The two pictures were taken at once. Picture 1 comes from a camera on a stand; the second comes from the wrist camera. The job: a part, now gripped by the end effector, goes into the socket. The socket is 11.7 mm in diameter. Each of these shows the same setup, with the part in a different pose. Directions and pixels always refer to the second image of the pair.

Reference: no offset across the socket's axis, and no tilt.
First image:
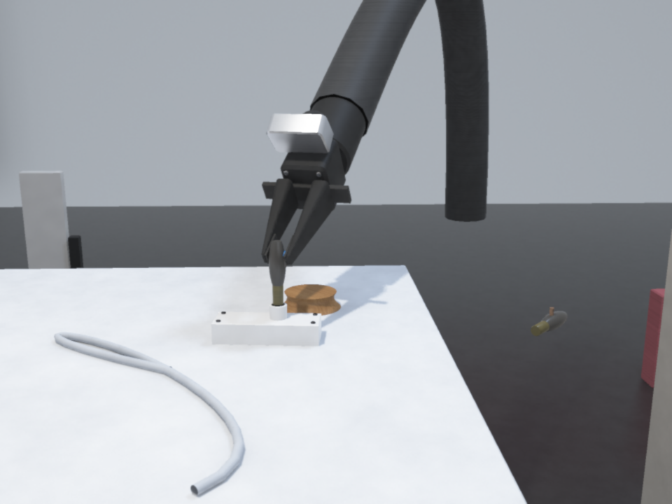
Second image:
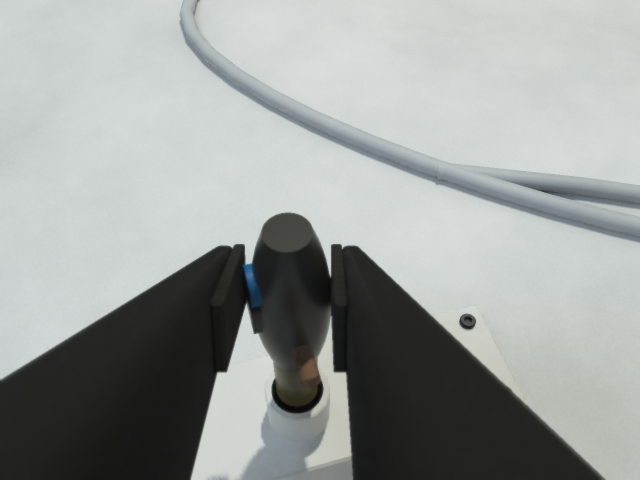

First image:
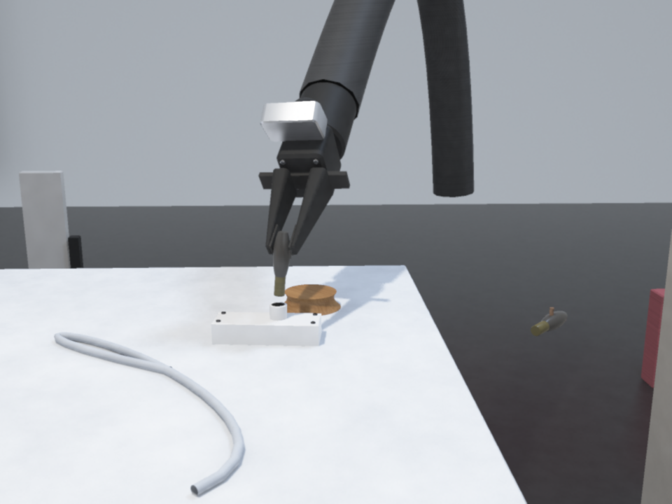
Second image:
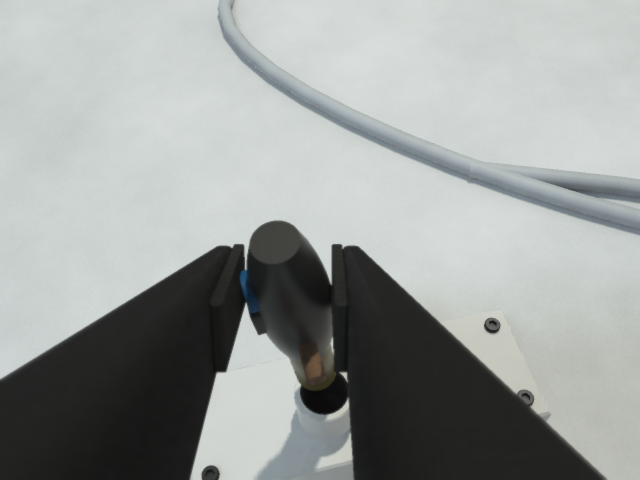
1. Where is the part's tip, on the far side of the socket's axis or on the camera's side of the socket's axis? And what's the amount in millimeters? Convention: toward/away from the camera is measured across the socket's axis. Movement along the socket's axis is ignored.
far side, 1.4 mm
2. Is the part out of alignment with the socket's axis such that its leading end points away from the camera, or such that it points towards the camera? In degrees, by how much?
away, 2.8 degrees
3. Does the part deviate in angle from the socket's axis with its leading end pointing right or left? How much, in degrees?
right, 4.0 degrees
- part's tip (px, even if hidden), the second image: (316, 371)
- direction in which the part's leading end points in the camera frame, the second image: [0.11, 0.55, 0.83]
